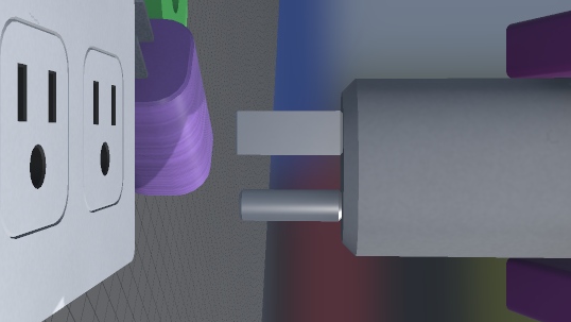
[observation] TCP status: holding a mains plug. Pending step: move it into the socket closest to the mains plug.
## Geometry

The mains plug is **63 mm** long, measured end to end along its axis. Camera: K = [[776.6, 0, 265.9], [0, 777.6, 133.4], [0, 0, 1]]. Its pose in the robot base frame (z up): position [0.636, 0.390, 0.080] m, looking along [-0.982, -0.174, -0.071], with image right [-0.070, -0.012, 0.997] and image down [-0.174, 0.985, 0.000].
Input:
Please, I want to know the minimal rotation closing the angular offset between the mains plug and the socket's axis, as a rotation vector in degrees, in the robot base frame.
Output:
[0, 0, 0]
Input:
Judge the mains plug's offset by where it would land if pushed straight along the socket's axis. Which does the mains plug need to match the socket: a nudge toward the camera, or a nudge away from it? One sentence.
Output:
It needs a nudge toward the camera.
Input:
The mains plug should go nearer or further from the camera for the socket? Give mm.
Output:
Nearer, 2 mm.
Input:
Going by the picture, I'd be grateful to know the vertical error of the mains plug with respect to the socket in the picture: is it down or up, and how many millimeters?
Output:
Down, 6 mm
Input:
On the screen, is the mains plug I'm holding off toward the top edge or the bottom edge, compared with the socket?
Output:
bottom
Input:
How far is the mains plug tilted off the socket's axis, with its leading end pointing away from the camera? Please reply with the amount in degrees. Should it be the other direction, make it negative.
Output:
0.0
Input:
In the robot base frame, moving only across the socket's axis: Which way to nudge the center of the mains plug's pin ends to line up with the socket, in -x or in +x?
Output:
+x
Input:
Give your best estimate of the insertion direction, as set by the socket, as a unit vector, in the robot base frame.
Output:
[0.00, 0.00, -1.00]
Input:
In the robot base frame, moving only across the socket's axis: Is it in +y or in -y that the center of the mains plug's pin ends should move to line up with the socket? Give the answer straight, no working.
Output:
-y
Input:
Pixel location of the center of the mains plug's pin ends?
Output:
[239, 166]
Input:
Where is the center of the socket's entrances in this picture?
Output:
[38, 128]
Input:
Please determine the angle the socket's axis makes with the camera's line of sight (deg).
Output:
69.6 degrees
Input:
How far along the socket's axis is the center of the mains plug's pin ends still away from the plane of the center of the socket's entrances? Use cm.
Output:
3.1 cm
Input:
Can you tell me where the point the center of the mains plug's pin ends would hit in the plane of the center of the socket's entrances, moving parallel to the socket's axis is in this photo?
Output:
[42, 165]
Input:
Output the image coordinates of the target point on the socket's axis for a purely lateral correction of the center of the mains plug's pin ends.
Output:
[238, 128]
